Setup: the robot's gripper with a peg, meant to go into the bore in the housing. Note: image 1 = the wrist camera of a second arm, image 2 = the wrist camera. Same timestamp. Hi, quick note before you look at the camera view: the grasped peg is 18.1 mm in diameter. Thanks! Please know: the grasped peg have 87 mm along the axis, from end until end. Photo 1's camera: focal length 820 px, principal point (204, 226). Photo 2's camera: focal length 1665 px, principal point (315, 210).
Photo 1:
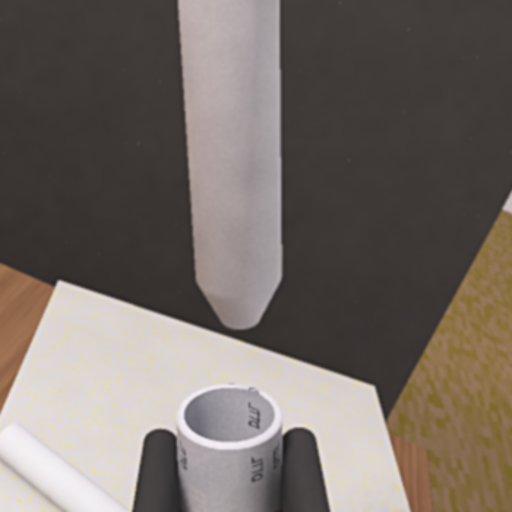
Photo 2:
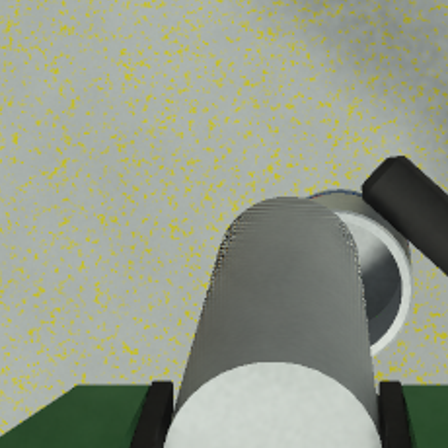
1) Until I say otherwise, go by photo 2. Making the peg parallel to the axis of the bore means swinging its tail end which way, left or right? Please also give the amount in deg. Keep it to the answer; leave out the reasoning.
left, 3°

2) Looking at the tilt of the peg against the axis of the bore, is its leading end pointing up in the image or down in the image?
up

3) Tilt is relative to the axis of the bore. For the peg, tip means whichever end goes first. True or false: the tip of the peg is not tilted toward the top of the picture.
False

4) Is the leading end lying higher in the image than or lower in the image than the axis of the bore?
higher

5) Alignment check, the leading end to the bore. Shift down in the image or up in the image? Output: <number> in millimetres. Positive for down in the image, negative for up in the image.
8.3
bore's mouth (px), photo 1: (229, 413)
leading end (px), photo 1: (240, 318)
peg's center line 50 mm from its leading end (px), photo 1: (232, 98)
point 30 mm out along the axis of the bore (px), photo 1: (227, 290)
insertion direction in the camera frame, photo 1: [0.03, 0.92, 0.39]
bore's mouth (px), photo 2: (333, 289)
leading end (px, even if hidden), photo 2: (289, 249)
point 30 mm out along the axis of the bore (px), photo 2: (325, 327)
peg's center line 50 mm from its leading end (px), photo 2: (282, 348)
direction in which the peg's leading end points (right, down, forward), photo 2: [0.00, -0.18, 0.98]
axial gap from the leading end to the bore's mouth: 18.2 mm
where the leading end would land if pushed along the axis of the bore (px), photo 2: (297, 232)
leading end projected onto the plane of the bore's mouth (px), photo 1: (240, 388)

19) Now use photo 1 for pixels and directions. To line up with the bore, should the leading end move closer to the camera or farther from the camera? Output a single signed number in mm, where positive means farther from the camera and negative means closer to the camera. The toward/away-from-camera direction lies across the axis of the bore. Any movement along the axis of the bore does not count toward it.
-9.4

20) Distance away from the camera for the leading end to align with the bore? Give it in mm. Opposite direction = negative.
-9.4
